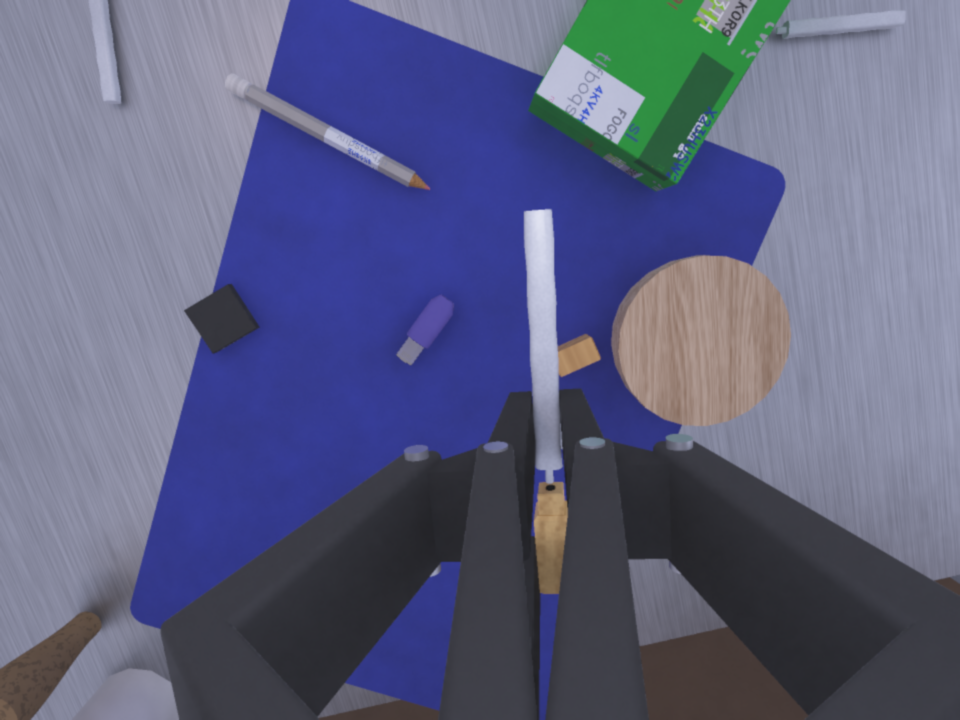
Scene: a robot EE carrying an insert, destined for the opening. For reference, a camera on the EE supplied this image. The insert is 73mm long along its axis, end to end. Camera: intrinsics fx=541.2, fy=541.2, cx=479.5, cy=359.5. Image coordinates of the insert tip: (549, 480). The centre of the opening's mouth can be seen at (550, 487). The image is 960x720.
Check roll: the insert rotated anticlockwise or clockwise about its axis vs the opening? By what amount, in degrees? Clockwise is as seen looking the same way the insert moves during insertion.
Can't tell exactly from this view: probably between 5° clockwise and 30° anticlockwise. I'd look again from closer, or from another side.

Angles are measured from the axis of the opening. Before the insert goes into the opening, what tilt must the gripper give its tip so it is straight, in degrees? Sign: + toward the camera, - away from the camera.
+3°

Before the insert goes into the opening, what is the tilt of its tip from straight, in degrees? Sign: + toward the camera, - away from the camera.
-3°

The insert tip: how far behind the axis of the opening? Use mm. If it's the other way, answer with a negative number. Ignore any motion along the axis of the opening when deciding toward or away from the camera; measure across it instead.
-3.5

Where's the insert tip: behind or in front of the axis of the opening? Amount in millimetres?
3.5 mm in front

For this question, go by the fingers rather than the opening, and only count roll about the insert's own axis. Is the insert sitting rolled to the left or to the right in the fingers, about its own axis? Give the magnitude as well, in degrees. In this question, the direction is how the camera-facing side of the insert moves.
Can't tell exactly from this view: somewhere between 8° left and 28° right. A closer look or another angle would help.

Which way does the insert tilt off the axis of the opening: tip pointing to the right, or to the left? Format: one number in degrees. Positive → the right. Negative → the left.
-2

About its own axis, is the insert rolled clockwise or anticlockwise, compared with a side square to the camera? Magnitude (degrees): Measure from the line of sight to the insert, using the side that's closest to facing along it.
Can't tell exactly from this view: probably between 5° clockwise and 31° anticlockwise. I'd look again from closer, or from another side.
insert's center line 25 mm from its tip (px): (545, 395)
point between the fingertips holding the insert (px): (547, 420)
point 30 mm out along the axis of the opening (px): (542, 387)
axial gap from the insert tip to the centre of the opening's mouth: 3.7 mm
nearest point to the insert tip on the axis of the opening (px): (549, 475)
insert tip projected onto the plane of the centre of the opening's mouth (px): (550, 492)
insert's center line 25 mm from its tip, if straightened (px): (542, 394)
